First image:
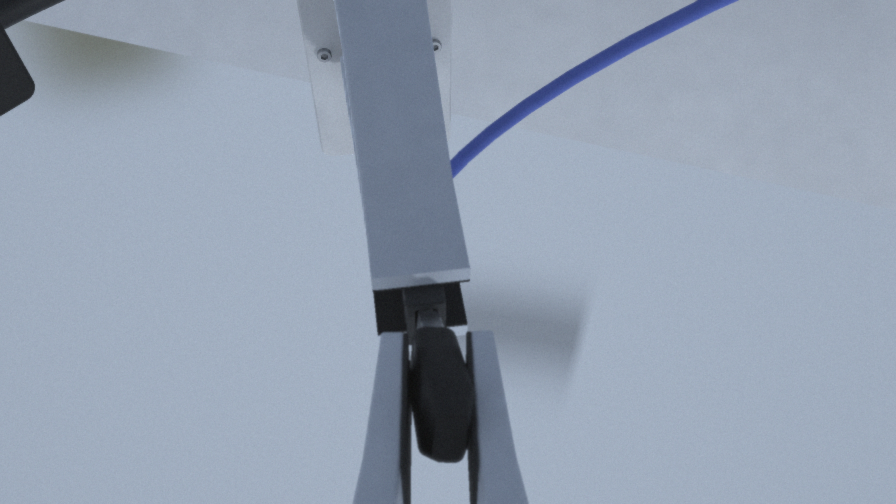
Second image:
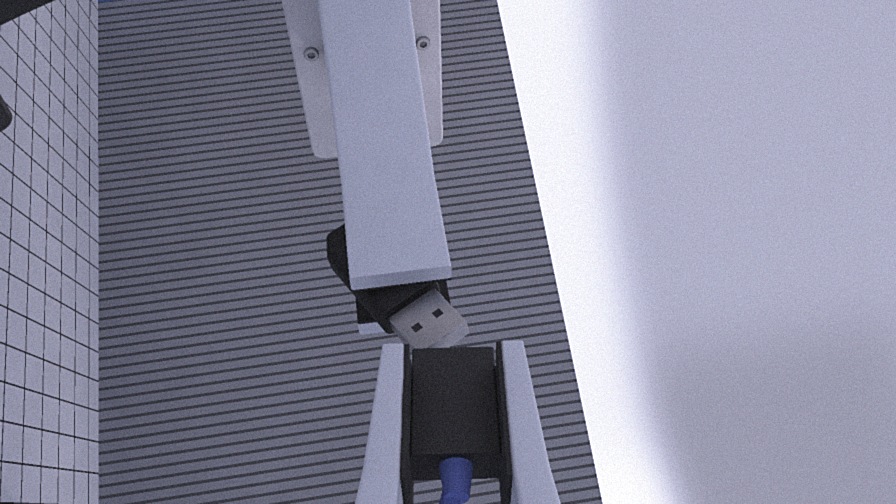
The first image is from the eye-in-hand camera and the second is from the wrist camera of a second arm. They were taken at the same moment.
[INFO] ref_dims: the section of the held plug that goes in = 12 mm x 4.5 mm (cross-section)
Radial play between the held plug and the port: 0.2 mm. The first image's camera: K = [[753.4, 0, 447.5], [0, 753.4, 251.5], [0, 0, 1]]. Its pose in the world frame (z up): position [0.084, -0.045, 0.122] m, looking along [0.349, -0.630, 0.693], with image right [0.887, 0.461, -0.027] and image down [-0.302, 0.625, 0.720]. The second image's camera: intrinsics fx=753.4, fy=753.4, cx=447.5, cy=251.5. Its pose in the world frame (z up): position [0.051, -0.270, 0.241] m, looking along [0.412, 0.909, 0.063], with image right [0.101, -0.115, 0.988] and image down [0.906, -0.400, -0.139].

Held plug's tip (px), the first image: [426, 336]
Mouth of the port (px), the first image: [426, 325]
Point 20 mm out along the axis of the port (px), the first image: [439, 407]
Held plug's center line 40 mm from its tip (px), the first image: [448, 432]
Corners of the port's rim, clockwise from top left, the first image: [414, 310], [437, 308], [437, 339], [416, 341]
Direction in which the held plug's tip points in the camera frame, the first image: [-0.12, -0.29, 0.95]
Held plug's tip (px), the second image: [445, 343]
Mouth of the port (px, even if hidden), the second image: [453, 359]
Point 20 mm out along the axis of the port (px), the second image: [451, 288]
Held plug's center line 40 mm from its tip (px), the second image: [347, 237]
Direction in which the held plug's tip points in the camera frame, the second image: [0.57, 0.55, -0.60]
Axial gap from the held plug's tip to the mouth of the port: 3.8 mm
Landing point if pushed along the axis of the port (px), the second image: [445, 358]
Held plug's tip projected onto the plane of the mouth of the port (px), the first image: [423, 321]

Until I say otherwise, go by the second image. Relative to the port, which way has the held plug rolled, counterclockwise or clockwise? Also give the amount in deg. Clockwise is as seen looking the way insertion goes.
Clockwise, 10°

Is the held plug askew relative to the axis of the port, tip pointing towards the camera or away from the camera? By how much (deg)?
0°

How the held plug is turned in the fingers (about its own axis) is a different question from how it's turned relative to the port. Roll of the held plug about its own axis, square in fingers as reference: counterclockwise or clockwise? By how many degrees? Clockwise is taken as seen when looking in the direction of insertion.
Clockwise, 7°

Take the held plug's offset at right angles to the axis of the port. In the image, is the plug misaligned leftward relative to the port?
Yes

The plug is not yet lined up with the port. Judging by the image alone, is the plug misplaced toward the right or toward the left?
Toward the left

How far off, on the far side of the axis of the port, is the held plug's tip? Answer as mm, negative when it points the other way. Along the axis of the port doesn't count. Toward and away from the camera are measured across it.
-0.6

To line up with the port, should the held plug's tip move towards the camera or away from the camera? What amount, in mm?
Away, 0.6 mm

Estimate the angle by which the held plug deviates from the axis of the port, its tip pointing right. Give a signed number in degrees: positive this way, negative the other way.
34

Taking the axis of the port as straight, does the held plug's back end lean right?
No
